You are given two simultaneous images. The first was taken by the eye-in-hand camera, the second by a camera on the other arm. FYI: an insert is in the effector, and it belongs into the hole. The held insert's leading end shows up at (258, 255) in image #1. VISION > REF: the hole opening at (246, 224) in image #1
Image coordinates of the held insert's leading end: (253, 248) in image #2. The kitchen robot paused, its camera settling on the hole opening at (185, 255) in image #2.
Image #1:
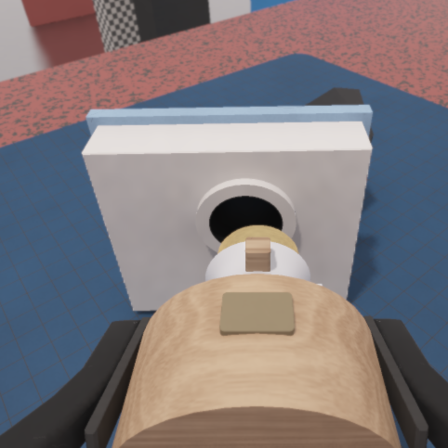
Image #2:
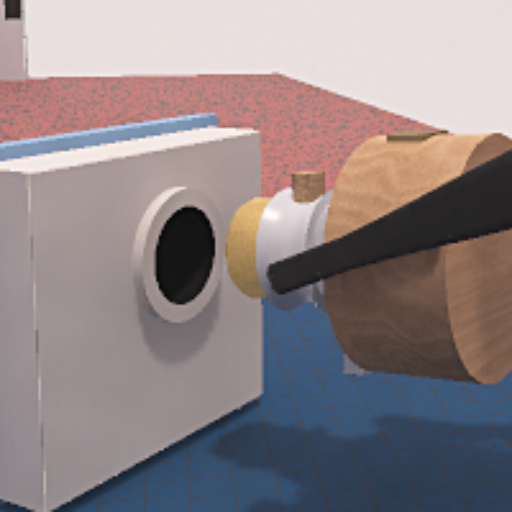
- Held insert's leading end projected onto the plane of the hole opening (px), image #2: (195, 239)
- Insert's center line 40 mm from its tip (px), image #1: (257, 392)
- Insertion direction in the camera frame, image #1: [-0.01, -0.62, 0.78]
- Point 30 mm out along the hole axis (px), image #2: (298, 272)
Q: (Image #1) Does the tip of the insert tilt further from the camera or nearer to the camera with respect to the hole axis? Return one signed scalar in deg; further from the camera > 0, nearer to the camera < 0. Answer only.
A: 5
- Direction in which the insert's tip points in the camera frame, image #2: [-0.83, -0.03, 0.55]
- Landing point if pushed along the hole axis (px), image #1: (258, 217)
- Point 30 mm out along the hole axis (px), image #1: (243, 305)
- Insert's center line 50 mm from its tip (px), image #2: (464, 257)
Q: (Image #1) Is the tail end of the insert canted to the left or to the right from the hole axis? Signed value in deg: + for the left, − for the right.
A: 0
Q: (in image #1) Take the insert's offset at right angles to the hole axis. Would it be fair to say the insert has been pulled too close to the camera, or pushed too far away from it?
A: pulled
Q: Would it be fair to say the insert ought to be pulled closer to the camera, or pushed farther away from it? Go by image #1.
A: pushed
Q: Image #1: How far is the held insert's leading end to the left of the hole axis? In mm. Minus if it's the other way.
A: -3.6
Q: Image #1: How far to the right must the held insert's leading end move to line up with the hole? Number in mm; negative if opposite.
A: -3.6
